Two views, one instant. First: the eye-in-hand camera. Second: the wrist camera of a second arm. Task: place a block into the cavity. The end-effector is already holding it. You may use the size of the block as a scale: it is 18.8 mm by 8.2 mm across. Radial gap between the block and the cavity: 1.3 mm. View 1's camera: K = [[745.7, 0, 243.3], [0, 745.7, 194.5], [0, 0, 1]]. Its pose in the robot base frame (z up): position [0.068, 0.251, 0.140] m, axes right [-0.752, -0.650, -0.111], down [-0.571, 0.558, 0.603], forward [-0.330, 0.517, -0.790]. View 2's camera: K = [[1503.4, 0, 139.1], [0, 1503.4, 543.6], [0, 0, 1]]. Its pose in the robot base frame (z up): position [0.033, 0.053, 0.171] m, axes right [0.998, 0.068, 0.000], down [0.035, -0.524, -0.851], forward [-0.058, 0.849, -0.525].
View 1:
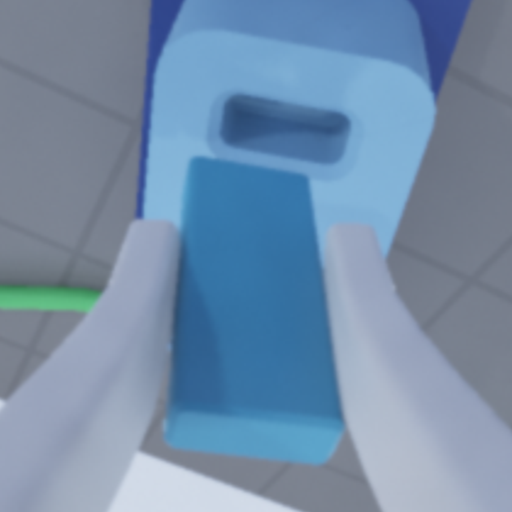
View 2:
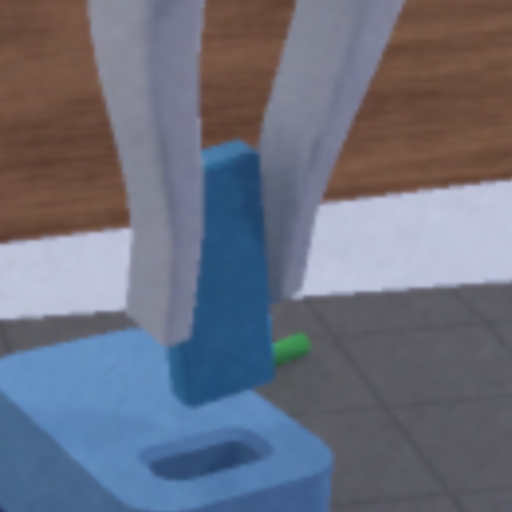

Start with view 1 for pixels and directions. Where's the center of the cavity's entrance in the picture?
[283, 136]

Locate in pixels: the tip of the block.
[245, 182]

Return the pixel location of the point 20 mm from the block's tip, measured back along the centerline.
[248, 274]

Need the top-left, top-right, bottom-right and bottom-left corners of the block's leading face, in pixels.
[194, 155], [305, 175], [294, 208], [186, 190]

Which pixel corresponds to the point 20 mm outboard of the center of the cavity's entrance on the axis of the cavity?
[274, 212]

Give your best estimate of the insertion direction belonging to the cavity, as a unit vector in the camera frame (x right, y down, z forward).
[0.11, -0.60, 0.79]

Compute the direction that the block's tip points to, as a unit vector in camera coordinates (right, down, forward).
[-0.02, -0.62, 0.79]

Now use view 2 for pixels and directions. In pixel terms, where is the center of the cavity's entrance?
[206, 453]

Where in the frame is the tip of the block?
[223, 388]

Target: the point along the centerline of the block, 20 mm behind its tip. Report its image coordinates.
[214, 291]

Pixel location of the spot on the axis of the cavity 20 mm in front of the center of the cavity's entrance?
[208, 356]

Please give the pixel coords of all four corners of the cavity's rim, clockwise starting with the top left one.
[142, 454], [239, 429], [269, 452], [170, 478]

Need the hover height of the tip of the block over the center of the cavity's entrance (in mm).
12

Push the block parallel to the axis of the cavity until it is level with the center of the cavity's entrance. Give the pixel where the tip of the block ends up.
[222, 443]

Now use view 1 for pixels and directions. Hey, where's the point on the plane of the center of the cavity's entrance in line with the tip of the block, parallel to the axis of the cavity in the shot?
[253, 141]

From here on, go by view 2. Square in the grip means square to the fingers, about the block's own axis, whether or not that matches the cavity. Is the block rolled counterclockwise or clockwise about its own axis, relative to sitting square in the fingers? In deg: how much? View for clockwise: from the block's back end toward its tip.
12 degrees clockwise

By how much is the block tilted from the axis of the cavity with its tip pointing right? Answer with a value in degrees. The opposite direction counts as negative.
6

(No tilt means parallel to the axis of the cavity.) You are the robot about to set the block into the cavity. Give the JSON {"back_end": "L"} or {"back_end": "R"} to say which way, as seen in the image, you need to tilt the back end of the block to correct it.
{"back_end": "R"}

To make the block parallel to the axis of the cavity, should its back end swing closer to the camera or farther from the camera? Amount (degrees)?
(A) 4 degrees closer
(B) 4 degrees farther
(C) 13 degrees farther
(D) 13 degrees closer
B

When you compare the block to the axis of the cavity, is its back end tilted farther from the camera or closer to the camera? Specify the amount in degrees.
4 degrees closer

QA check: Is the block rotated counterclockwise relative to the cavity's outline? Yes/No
No

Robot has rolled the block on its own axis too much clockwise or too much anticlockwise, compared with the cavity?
clockwise

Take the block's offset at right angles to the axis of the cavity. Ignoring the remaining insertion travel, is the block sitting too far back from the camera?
Yes.

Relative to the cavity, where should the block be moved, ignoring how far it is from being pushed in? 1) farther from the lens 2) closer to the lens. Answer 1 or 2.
2

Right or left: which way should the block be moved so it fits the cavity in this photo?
left

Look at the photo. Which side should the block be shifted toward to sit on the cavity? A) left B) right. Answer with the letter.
A

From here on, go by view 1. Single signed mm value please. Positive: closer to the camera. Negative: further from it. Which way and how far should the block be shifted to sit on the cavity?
2
